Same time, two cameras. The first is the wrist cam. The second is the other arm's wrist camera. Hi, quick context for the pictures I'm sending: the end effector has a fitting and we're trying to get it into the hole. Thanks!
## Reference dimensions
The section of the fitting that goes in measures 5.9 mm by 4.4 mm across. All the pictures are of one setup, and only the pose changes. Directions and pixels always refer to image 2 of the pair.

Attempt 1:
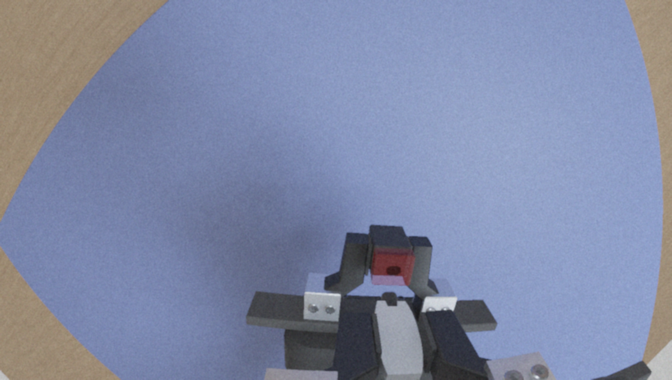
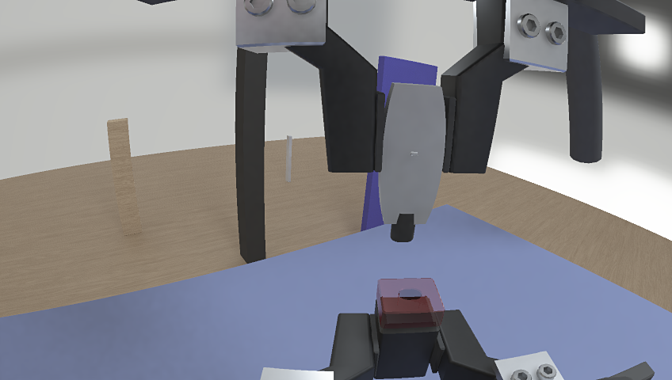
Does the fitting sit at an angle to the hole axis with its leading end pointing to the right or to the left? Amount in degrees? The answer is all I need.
1 deg left
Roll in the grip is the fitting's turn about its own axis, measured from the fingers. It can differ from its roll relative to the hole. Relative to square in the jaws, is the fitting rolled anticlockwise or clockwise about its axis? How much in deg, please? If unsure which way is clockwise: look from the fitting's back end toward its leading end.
2 deg clockwise
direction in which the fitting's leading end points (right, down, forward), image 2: [-0.01, 0.92, 0.40]

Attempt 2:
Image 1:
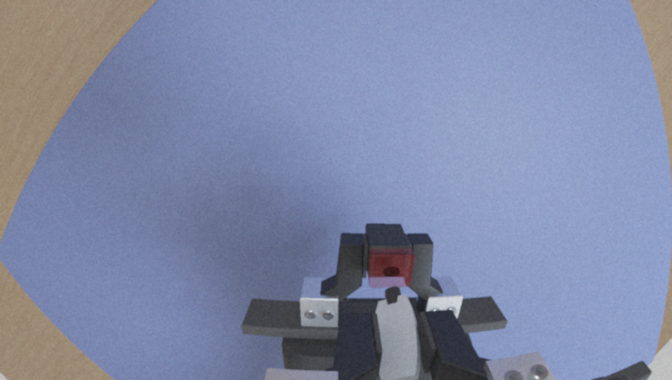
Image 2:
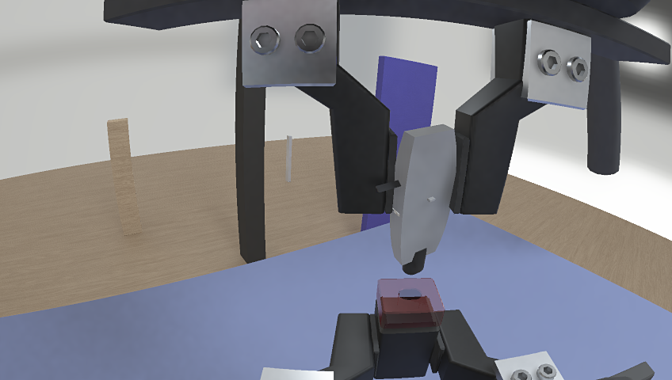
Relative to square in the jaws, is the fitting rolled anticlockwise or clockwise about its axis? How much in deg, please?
25 deg anticlockwise
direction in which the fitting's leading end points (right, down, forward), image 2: [0.04, 0.85, 0.52]

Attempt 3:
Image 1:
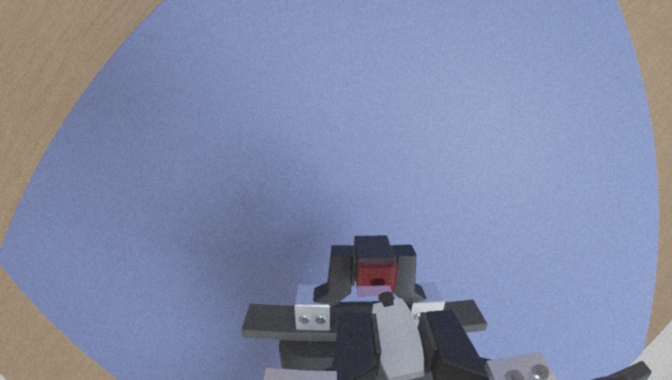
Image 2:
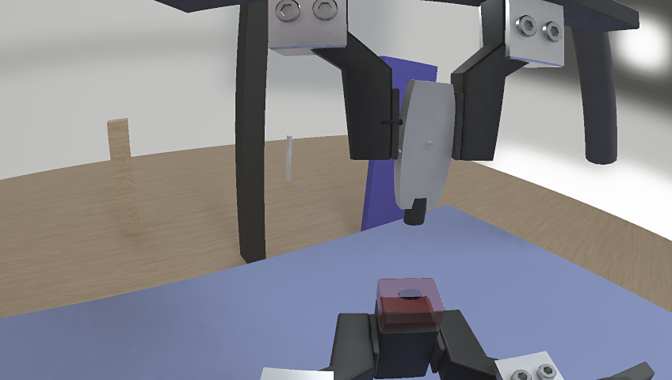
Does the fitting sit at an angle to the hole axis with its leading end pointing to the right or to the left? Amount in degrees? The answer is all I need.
2 deg left
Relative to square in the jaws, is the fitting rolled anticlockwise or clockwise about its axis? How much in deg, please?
12 deg anticlockwise
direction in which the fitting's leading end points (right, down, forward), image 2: [-0.04, 0.92, 0.38]
